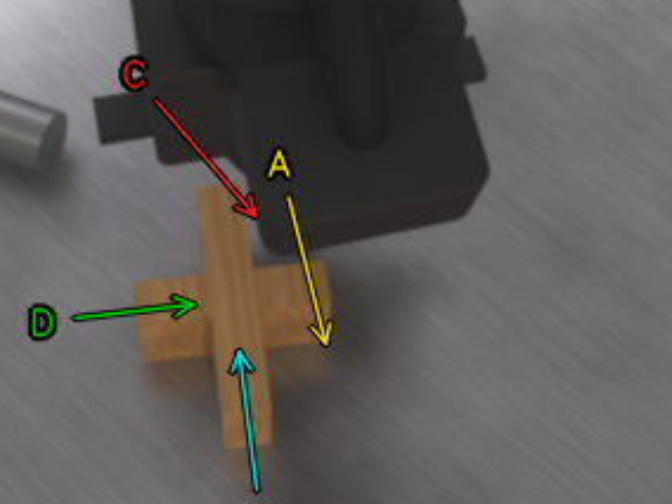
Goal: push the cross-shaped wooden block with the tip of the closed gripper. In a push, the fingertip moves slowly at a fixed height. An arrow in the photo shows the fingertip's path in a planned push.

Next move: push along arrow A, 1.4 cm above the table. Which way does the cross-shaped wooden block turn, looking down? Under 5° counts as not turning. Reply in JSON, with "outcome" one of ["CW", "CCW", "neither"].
{"outcome": "CW"}

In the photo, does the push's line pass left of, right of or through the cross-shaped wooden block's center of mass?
Right of it

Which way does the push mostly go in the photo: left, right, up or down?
down
